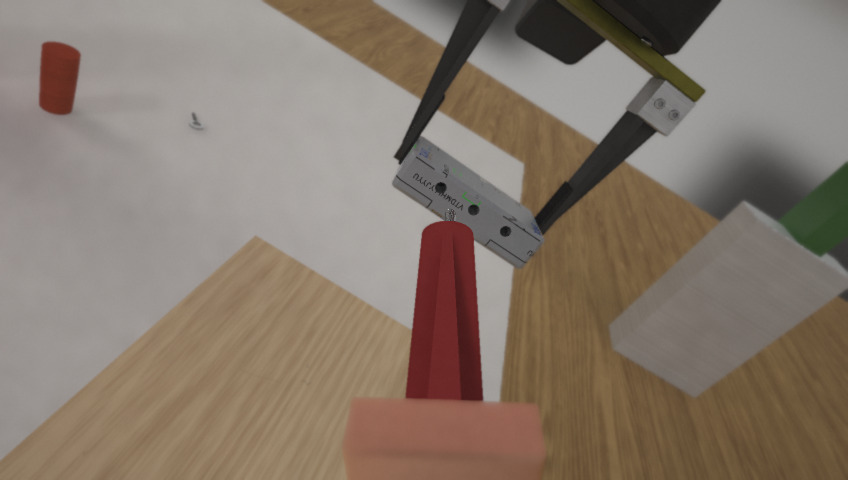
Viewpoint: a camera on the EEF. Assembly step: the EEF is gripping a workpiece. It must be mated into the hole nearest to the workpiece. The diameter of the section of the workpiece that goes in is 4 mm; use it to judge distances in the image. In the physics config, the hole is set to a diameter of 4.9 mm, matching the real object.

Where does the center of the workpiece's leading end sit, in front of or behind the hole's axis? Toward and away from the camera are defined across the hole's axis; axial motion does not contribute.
behind
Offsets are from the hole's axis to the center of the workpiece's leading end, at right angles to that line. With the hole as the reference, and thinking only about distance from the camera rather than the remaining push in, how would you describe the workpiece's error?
Further from the camera than the target
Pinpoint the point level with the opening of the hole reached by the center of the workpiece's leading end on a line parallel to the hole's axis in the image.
[450, 192]
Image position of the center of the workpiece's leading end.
[450, 212]
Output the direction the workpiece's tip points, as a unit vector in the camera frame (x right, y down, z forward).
[0.05, -0.56, 0.83]
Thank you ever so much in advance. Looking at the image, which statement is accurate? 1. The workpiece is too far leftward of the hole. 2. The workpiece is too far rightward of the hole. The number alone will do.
2
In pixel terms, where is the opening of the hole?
[440, 187]
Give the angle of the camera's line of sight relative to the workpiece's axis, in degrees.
31°
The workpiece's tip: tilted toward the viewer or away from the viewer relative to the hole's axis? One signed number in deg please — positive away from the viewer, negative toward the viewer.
-13
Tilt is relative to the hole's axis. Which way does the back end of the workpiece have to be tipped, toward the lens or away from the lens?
Toward the lens
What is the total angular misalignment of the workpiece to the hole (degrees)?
13°
